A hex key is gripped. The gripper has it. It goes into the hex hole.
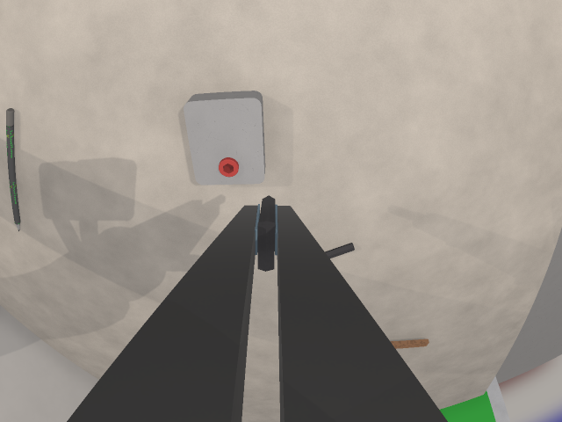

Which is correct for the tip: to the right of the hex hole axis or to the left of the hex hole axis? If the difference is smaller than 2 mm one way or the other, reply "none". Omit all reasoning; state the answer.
right
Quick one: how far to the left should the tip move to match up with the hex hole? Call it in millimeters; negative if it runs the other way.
26.3
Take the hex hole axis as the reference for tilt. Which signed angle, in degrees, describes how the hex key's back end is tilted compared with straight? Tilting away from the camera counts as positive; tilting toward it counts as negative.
-19°
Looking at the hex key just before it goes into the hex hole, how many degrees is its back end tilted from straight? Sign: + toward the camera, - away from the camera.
+19°
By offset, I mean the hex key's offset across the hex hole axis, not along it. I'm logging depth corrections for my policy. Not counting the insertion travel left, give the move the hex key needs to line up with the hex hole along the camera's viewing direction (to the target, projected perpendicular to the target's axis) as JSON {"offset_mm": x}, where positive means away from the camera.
{"offset_mm": 15.2}
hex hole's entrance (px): (228, 168)
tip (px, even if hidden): (268, 202)
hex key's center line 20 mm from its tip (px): (267, 215)
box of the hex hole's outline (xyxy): [223, 163, 233, 173]
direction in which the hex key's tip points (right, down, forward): [-0.01, -0.32, 0.95]
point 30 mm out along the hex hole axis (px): (221, 194)
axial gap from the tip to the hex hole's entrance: 51.5 mm
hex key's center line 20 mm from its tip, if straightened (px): (267, 227)
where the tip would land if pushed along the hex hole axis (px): (270, 155)
